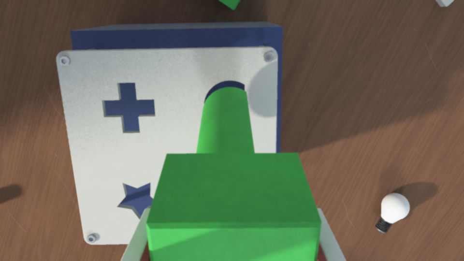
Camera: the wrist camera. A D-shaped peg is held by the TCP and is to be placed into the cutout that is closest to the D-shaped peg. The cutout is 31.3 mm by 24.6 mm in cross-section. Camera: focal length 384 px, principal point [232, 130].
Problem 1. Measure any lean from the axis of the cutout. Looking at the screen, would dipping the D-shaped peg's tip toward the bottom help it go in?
Yes
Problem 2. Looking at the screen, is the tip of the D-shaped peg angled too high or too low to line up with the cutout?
Too high
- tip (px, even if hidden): [230, 112]
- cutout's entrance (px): [230, 106]
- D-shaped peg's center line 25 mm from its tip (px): [230, 132]
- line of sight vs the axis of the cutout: 14°
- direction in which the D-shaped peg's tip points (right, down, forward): [-0.01, -0.43, 0.90]
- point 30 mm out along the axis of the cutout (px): [230, 120]
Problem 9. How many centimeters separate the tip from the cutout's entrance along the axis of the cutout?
Can't tell exactly when looking along the axis: roughly 1.00 to 3.30 cm. A look from the side would settle it.
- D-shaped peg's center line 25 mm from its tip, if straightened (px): [230, 126]
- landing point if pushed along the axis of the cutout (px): [230, 106]
